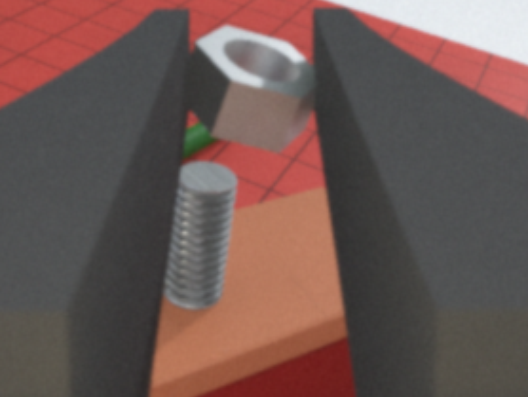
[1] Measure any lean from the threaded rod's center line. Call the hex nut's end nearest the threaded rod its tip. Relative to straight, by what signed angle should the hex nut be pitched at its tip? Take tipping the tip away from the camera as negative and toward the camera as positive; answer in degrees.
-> +4°
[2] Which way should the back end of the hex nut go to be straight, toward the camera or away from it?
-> Away from the camera, by 4°.
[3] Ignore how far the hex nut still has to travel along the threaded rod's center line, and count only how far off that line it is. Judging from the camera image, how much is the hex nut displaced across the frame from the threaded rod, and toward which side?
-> 4 mm toward the right
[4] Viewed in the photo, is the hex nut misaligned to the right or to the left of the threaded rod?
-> Right
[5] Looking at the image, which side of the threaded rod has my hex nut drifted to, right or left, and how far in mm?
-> Right, 4 mm
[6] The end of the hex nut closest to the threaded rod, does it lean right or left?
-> It leans left.
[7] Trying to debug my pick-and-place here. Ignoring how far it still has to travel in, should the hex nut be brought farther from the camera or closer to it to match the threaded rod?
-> Farther
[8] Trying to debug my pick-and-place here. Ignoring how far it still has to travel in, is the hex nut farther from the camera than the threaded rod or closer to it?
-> Closer
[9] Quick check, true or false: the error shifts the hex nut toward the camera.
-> True
